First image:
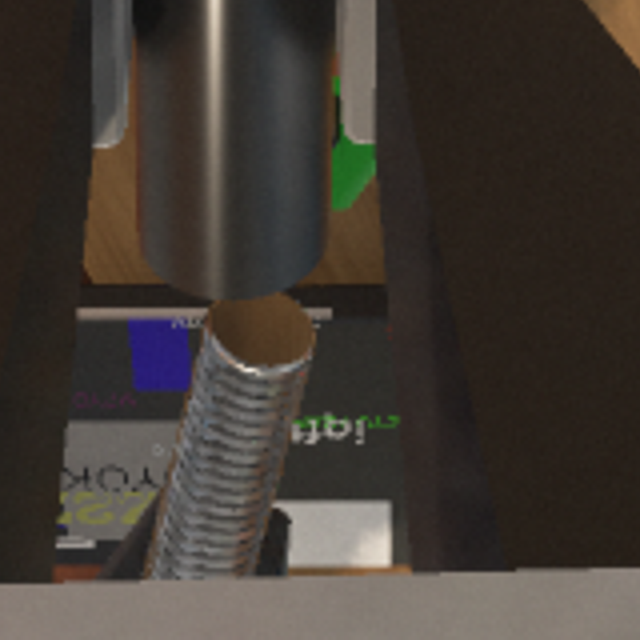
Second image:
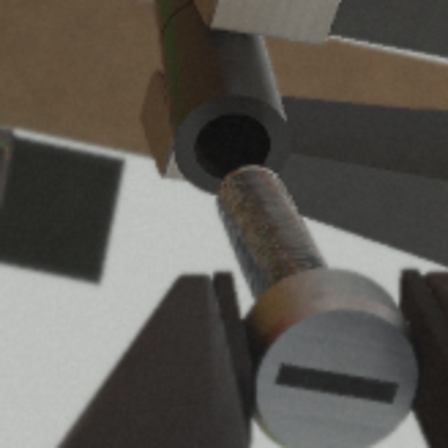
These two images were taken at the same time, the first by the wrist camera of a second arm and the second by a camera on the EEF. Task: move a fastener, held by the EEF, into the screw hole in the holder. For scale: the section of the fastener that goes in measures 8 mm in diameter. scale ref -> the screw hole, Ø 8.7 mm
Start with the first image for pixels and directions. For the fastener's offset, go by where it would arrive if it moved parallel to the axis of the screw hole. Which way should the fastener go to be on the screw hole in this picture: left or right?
left
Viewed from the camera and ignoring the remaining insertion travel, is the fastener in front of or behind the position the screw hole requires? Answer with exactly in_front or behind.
in_front
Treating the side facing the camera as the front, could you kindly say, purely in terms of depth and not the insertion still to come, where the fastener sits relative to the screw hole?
In front of it
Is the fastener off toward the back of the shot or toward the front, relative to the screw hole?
Toward the front
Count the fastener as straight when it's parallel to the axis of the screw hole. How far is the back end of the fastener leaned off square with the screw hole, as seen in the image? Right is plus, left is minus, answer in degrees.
-11°
